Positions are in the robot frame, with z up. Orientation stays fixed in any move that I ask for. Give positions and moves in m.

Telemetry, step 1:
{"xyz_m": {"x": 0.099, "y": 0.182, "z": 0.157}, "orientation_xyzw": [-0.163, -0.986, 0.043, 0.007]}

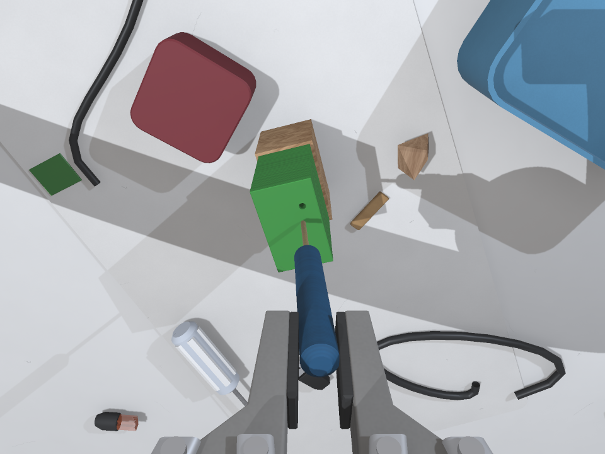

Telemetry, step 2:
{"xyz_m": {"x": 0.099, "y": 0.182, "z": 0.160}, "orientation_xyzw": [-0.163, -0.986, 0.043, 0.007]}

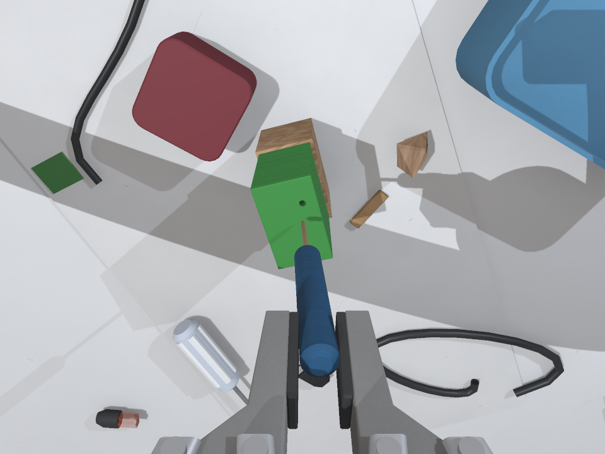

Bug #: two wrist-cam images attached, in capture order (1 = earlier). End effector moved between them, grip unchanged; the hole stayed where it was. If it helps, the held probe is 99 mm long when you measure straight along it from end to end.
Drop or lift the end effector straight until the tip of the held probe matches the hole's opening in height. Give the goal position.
{"x": 0.099, "y": 0.182, "z": 0.157}
